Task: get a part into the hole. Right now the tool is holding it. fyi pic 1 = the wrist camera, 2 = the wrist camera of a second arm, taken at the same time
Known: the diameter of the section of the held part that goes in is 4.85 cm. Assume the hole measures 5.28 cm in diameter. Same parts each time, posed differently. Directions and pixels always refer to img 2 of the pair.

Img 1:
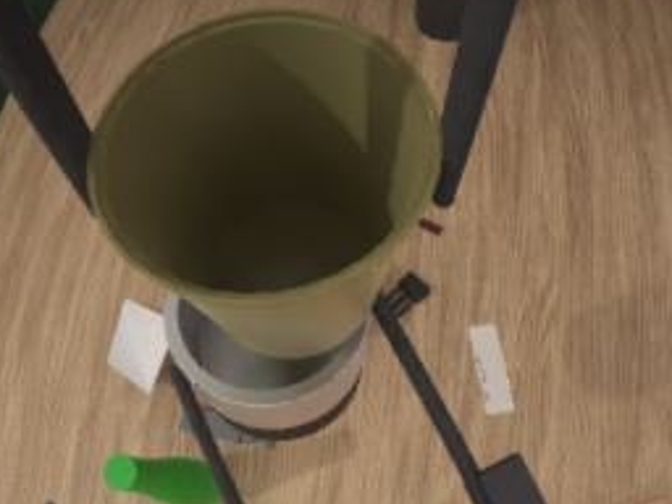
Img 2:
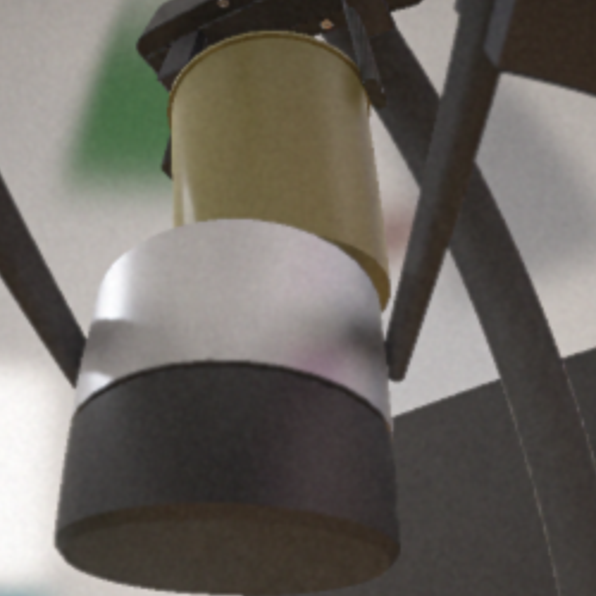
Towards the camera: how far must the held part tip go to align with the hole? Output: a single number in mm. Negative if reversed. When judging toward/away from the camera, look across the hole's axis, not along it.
1
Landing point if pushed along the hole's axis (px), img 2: [284, 327]

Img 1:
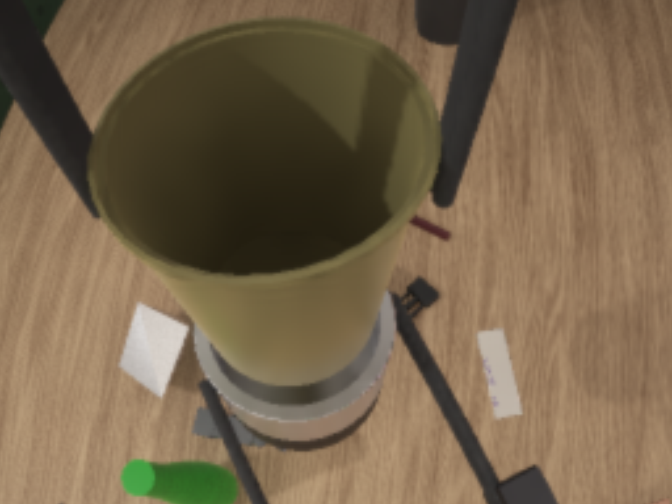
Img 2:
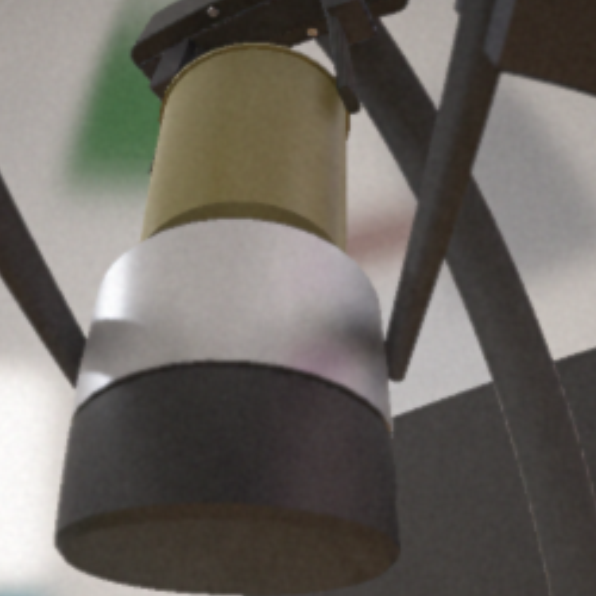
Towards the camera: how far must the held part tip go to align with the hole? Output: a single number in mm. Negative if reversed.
0
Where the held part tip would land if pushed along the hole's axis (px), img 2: [237, 324]

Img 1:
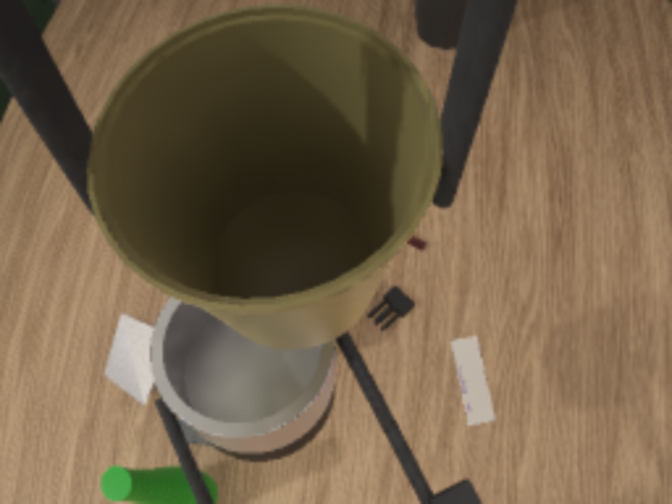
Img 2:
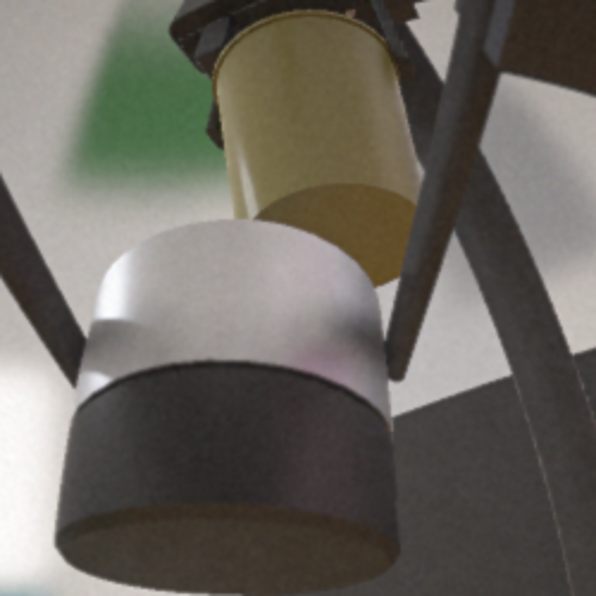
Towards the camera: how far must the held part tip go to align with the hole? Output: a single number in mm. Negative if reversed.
3
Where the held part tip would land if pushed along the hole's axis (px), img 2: [341, 333]

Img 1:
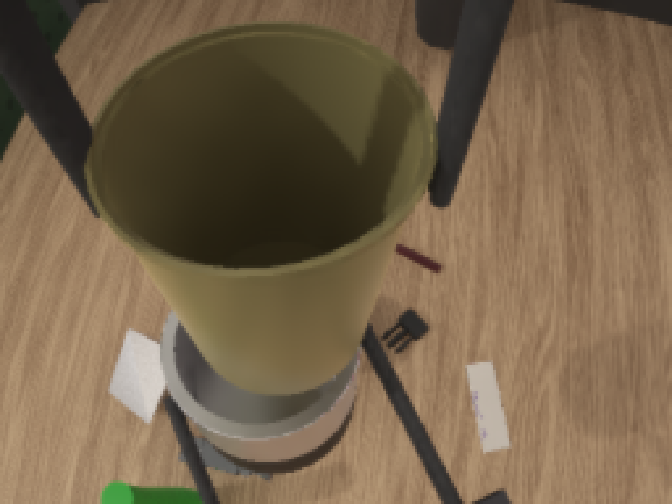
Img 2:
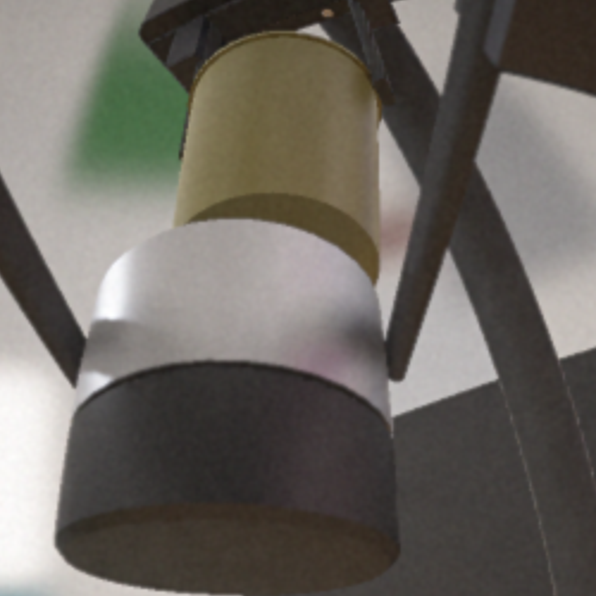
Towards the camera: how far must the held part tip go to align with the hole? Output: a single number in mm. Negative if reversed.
-2
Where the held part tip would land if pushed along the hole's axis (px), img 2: [272, 318]

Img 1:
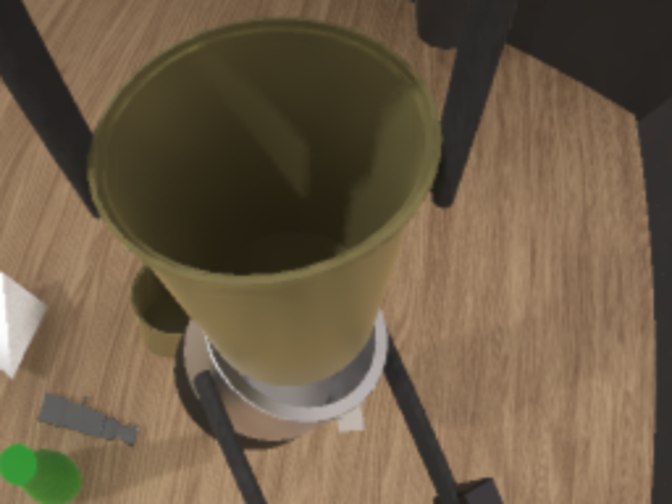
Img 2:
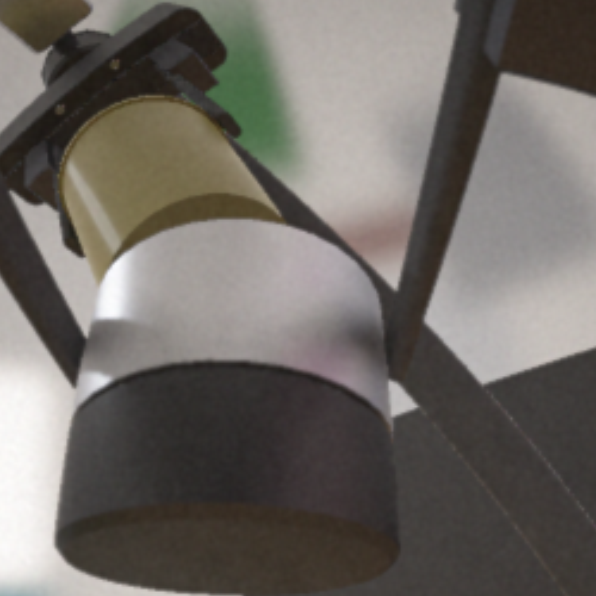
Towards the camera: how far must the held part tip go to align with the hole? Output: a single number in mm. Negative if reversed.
5
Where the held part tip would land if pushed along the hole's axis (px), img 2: [198, 334]

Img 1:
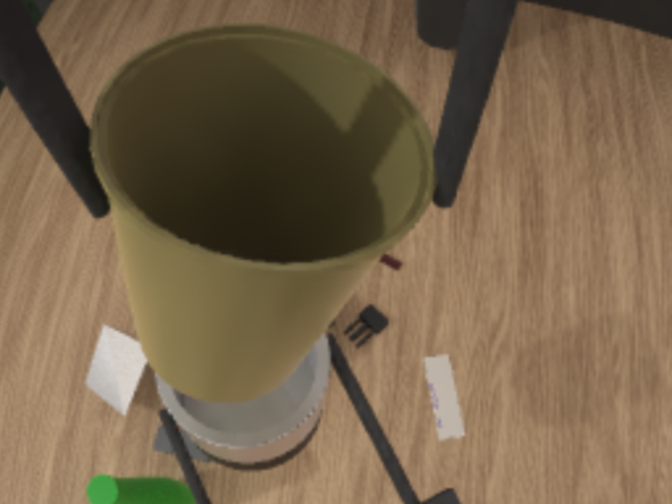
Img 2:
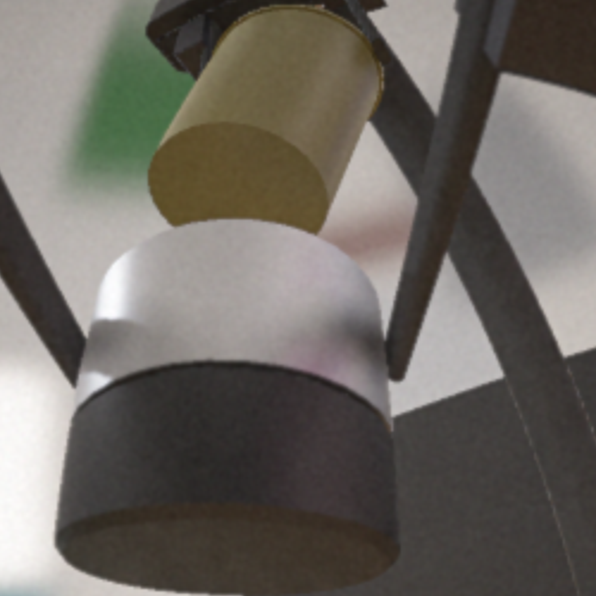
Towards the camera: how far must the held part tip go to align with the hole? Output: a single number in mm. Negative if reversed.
-2
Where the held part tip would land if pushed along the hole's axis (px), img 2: [223, 316]
